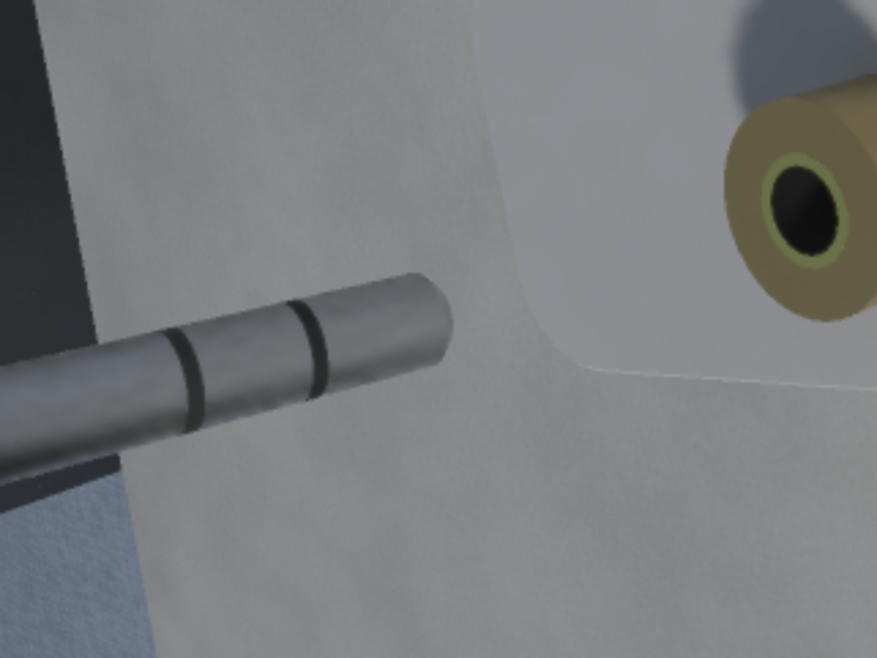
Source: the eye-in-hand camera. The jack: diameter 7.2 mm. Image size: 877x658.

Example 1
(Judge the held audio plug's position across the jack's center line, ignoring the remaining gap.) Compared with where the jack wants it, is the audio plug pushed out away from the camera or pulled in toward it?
Pushed out
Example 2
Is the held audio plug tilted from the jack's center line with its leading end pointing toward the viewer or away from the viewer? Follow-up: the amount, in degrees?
3.9° toward
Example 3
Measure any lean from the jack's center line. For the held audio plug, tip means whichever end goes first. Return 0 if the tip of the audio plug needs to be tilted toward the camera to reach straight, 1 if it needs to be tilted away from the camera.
1
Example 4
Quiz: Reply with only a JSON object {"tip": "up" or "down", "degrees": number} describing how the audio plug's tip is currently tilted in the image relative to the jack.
{"tip": "down", "degrees": 4.3}
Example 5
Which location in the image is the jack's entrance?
(804, 210)
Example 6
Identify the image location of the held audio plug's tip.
(436, 316)
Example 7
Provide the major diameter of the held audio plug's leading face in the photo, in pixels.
66
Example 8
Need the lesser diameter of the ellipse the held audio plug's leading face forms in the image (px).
31
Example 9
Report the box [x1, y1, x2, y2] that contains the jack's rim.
[771, 165, 838, 255]
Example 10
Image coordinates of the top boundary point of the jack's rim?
(789, 166)
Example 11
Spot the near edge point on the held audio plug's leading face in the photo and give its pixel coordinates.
(451, 310)
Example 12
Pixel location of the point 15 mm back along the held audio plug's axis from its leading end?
(208, 373)
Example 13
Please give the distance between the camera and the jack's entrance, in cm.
12.8 cm
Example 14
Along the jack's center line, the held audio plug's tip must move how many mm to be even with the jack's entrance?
28.1 mm
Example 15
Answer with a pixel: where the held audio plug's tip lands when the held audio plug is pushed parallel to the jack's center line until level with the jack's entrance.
(739, 213)
